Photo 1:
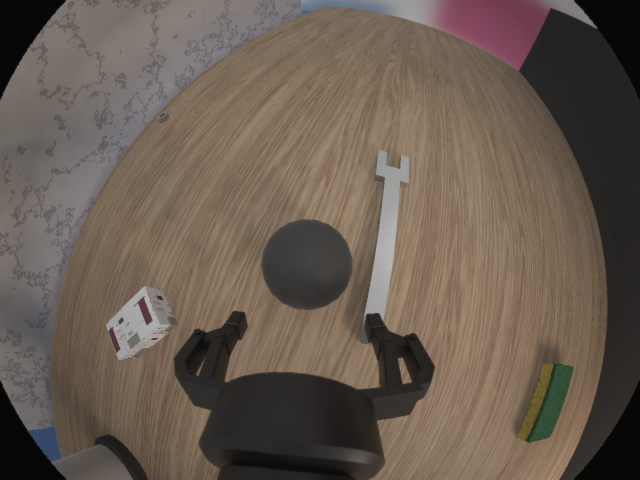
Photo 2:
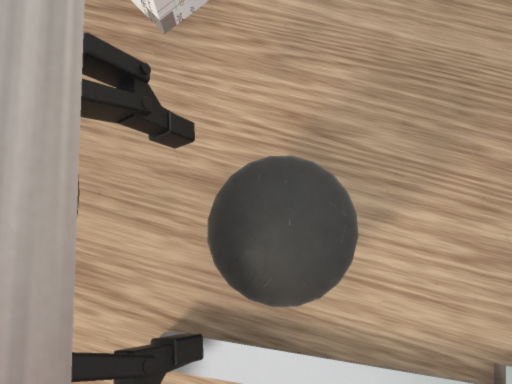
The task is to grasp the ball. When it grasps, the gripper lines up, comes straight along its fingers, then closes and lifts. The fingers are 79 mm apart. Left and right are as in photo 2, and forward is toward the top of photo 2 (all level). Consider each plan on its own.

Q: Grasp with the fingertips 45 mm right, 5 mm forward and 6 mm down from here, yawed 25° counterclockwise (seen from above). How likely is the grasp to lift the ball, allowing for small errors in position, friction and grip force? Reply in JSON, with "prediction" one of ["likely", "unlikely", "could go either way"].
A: {"prediction": "likely"}

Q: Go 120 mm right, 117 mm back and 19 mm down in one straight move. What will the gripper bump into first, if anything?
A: The ball

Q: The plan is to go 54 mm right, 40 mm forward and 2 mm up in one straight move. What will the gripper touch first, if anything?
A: The ball

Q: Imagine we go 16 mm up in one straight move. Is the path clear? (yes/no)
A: yes

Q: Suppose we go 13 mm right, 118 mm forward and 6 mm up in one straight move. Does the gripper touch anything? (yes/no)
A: yes
